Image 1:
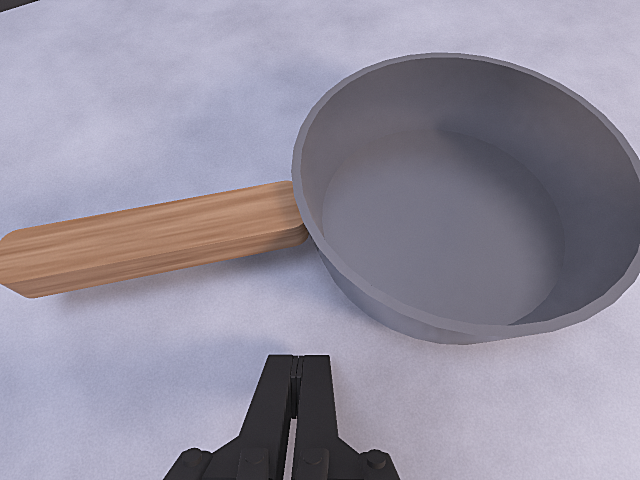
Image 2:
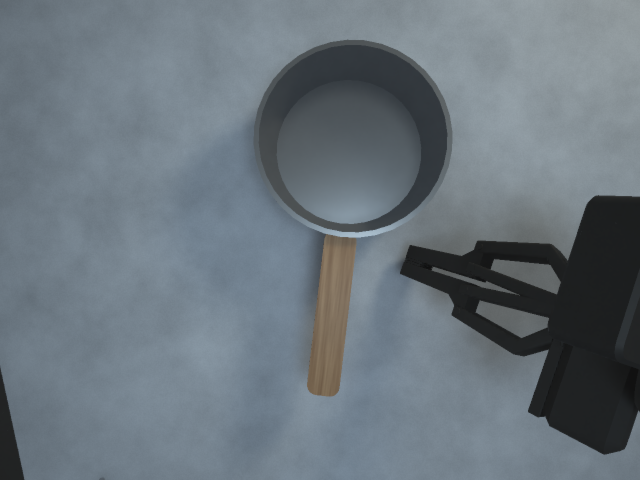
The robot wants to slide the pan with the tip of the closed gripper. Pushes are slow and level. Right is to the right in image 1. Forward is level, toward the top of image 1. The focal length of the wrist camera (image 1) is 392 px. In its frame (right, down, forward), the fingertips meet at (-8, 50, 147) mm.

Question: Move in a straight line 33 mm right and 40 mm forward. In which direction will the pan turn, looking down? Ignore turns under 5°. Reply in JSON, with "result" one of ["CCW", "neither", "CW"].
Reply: {"result": "neither"}

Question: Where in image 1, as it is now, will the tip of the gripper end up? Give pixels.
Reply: (379, 275)

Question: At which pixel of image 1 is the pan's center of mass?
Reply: (428, 207)
